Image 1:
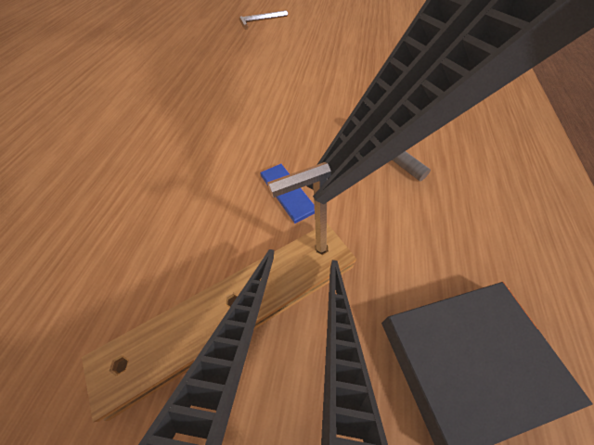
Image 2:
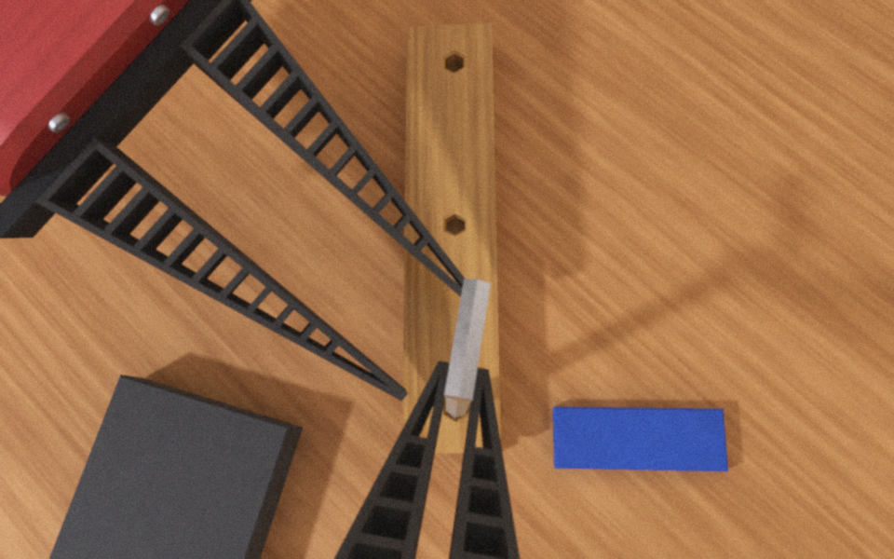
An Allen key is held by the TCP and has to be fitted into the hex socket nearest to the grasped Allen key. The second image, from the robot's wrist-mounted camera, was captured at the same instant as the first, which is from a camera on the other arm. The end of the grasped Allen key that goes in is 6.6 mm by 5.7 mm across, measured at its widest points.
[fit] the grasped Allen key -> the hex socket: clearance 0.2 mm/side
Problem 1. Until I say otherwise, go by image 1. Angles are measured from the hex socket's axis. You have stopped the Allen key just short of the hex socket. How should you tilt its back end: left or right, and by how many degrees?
Right, 5°
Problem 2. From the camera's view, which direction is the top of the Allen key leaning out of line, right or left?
Left
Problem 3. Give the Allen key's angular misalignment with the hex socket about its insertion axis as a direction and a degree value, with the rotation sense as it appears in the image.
clockwise 10 deg
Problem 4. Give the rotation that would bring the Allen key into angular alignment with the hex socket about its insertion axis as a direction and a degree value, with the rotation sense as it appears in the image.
anticlockwise 10 deg
